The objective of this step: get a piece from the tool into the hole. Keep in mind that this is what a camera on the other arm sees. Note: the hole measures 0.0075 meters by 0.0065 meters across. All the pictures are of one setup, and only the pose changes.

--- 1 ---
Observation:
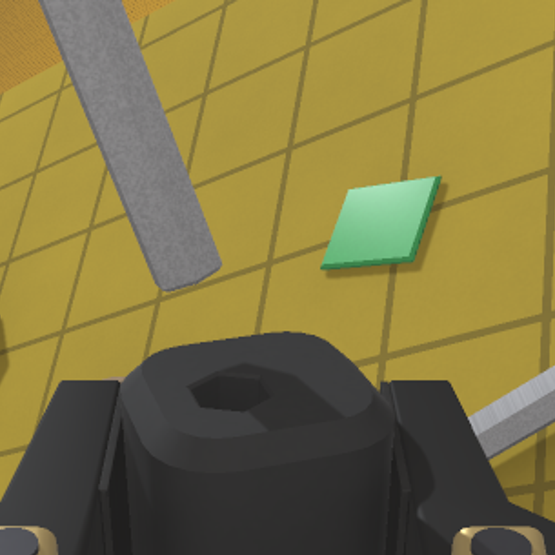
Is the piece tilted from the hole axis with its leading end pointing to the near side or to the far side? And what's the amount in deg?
near side, 8°

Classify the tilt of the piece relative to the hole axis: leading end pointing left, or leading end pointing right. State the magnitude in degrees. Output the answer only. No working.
right, 19°

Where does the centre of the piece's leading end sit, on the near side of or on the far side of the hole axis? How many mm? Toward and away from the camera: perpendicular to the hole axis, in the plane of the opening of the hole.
far side, 11 mm

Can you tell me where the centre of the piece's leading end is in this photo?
(190, 278)

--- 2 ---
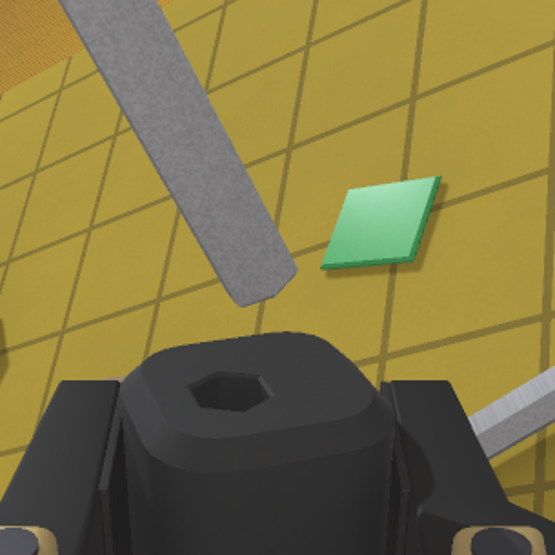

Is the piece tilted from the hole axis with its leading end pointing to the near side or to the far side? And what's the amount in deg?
far side, 5°

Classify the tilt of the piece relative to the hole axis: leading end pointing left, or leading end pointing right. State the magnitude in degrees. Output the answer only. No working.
right, 26°

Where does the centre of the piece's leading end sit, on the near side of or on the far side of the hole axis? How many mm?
far side, 4 mm

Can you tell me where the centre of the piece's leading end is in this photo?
(264, 285)
